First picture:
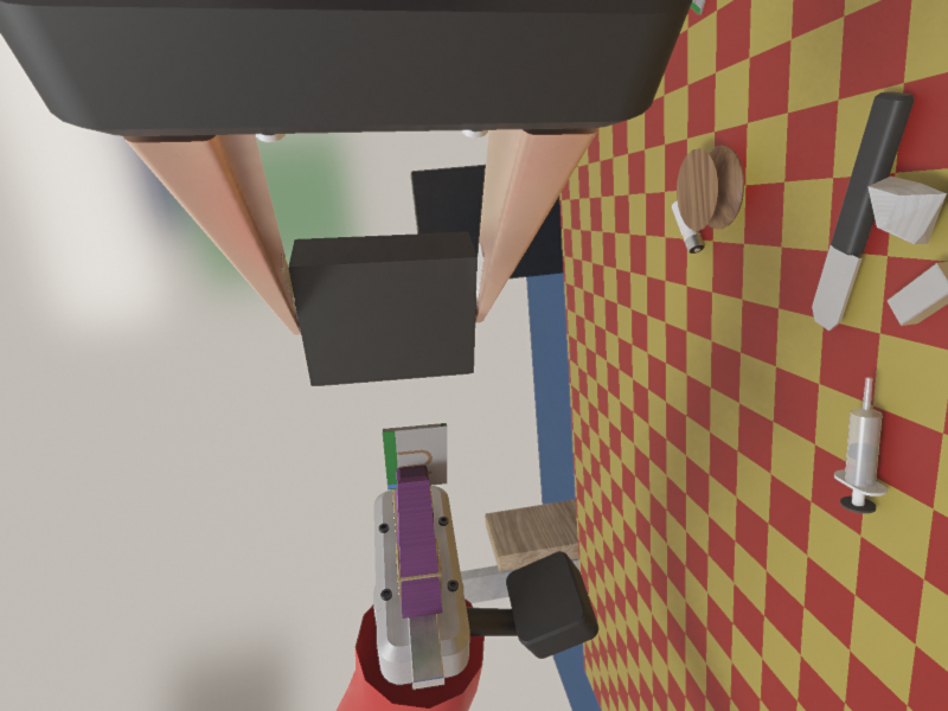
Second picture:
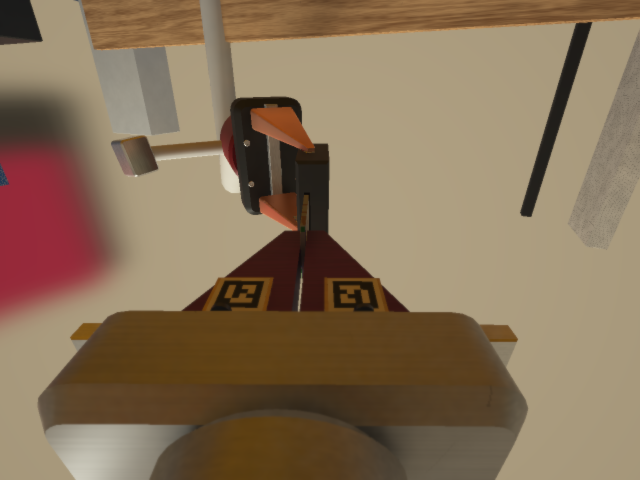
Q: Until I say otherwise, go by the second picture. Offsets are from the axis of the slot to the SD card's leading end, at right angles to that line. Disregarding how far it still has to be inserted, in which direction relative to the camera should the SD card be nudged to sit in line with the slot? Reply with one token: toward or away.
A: away
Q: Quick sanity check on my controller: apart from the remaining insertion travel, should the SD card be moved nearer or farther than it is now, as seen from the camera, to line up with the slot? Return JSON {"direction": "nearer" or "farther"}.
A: {"direction": "farther"}
